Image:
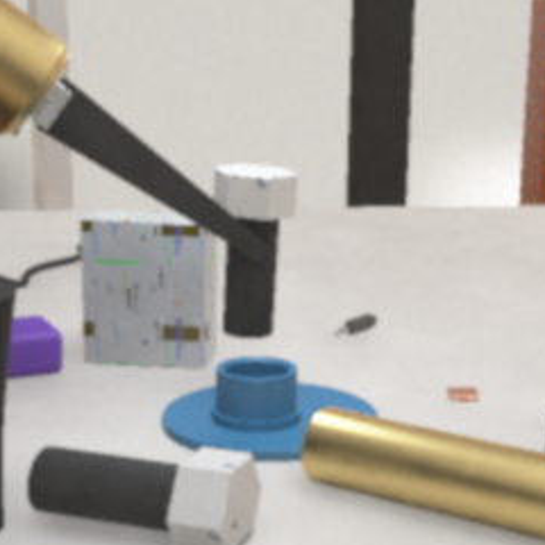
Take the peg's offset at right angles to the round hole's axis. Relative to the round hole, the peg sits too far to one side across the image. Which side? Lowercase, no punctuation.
left

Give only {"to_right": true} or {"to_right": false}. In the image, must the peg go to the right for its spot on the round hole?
{"to_right": true}

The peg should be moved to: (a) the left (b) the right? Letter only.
b

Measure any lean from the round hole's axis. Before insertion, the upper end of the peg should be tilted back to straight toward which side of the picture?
Left

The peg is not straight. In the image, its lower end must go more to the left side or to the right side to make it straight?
right

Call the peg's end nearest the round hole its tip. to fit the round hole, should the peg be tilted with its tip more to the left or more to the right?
right

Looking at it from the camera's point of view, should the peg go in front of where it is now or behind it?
front
